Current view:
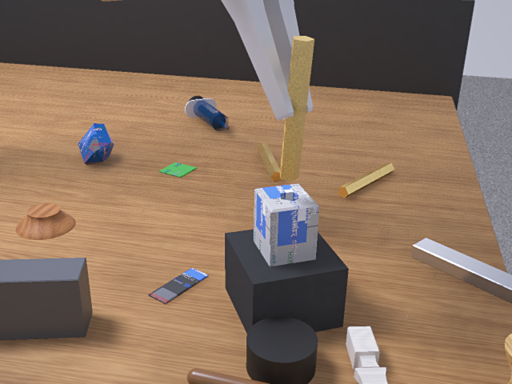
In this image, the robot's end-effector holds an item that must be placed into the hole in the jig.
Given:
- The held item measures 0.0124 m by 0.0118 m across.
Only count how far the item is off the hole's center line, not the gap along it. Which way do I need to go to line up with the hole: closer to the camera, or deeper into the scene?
Deeper into the scene.

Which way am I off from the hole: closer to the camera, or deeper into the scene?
Closer to the camera.

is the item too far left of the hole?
yes

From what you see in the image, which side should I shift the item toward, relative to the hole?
The right

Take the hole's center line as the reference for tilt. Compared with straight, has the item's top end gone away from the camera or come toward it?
Toward

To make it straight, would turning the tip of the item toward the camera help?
Yes

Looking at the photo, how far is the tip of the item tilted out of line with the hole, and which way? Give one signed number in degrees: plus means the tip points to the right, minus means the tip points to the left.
-3°
